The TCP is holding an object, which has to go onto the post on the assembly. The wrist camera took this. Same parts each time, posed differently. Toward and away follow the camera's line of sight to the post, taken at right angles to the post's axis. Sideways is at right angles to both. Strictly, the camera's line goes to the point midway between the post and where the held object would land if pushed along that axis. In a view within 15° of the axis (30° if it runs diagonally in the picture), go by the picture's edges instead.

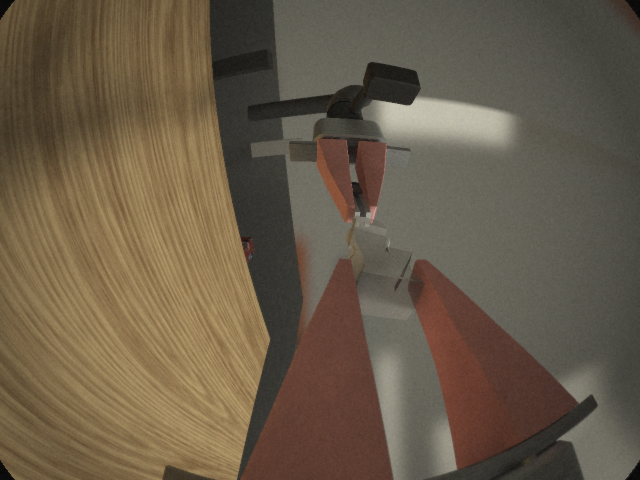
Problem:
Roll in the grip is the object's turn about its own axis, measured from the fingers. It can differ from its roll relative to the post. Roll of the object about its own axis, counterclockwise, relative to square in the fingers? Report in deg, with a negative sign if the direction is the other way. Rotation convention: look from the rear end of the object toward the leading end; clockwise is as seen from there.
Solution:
-13

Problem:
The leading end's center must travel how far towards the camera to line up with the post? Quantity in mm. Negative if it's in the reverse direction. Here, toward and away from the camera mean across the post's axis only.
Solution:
-2.8

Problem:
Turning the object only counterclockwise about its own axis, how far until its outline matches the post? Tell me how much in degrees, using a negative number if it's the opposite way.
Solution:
13

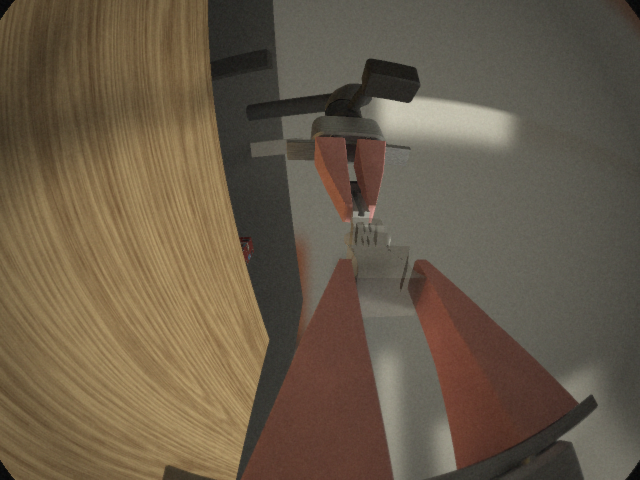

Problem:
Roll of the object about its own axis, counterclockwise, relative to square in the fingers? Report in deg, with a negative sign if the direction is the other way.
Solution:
0

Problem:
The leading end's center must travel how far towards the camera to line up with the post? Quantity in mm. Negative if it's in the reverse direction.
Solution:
0.0

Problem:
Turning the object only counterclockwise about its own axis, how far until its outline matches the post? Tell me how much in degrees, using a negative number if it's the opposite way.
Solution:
0

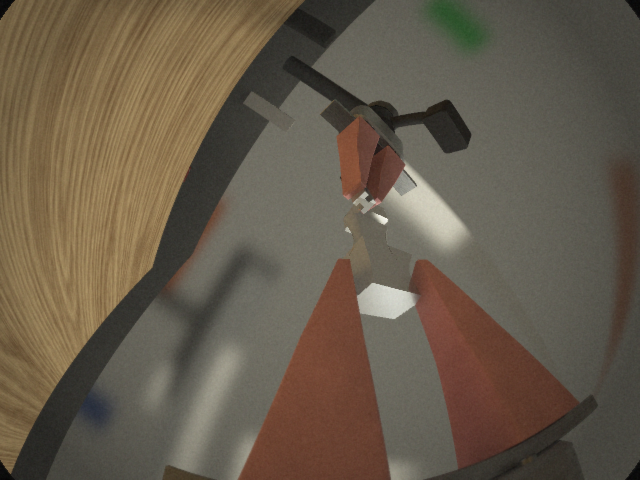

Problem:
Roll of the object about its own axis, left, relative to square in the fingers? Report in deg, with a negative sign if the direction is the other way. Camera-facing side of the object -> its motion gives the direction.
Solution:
-25

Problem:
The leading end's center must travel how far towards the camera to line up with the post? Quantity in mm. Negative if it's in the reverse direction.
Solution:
-2.5

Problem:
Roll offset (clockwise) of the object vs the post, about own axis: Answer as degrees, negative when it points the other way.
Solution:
-16

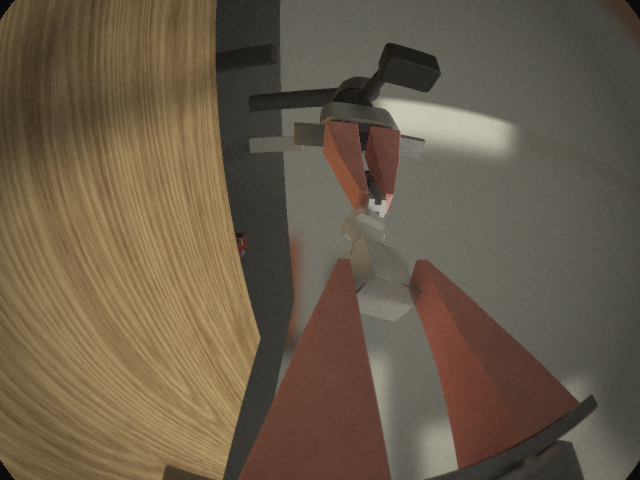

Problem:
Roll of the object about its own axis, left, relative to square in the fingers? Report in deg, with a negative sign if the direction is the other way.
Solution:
-28

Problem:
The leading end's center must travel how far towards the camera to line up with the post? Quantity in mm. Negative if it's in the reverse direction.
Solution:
1.5

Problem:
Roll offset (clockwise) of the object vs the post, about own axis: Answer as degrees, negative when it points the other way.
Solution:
25

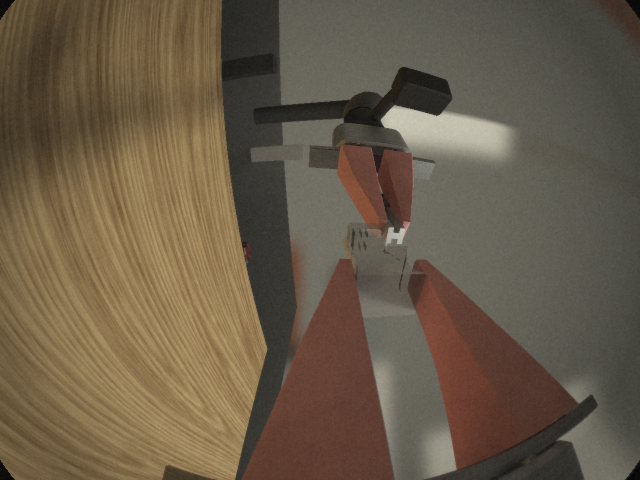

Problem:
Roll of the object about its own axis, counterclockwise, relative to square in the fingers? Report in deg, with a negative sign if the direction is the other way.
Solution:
0

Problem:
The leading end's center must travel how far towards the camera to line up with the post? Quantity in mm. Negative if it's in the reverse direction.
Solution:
-11.4

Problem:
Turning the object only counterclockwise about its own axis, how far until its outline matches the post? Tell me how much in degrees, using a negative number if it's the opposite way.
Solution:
-2
